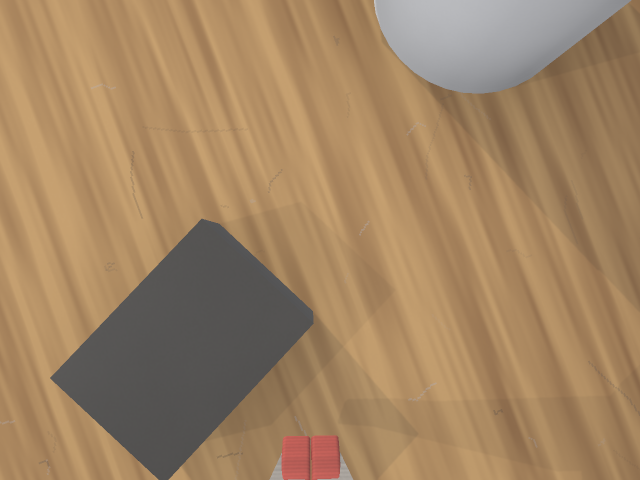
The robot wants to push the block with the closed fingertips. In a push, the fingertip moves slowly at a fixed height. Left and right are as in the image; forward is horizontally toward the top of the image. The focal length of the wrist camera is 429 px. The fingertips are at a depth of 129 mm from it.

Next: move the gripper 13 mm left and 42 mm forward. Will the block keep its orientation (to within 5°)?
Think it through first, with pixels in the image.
The push goes from [310, 445] to [267, 305].
In the image, it goes mostly up.
The center of mass is at [194, 341].
The push's line passes right of the center of mass.
Pushing up, right of the center of mass, turns it counterclockwise.
Answer: No.
